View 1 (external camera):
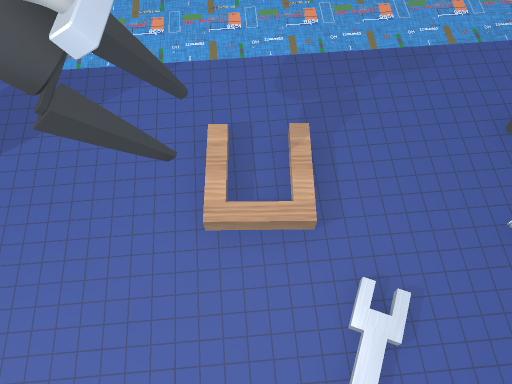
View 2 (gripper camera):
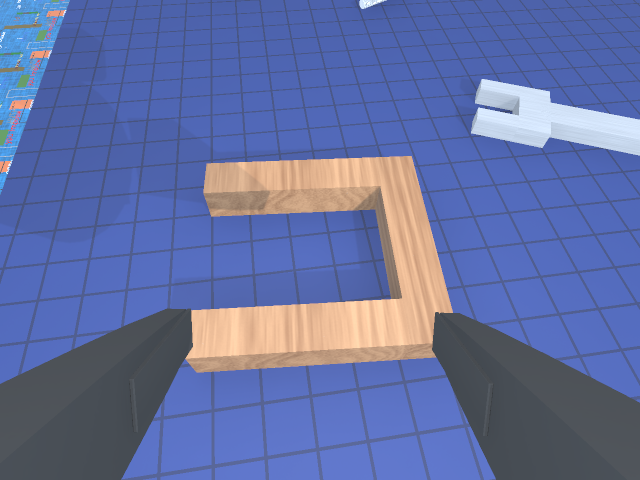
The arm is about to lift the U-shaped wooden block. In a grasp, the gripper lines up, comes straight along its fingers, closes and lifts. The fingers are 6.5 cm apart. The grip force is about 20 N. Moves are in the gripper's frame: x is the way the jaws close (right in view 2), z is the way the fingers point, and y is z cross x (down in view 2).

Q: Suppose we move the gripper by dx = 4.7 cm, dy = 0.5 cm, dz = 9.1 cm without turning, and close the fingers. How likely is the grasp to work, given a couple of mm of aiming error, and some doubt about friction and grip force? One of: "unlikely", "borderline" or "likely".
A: borderline

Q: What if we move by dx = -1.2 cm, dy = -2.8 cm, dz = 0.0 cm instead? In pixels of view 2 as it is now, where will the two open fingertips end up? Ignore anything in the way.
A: (141, 223) and (396, 227)

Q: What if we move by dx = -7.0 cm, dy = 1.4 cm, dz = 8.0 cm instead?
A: (92, 283) and (233, 285)

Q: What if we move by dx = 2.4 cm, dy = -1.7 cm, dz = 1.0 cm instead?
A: (285, 257) and (512, 261)

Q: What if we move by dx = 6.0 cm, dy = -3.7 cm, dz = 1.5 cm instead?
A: (412, 187) and (635, 192)

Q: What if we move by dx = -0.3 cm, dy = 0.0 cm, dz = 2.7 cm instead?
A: (206, 293) and (400, 296)

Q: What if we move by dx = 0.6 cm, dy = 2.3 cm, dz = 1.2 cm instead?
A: (225, 380) and (435, 383)

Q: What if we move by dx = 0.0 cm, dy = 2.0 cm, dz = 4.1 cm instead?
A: (226, 332) and (399, 334)

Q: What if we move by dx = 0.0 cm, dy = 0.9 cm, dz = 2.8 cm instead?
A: (217, 317) and (408, 320)
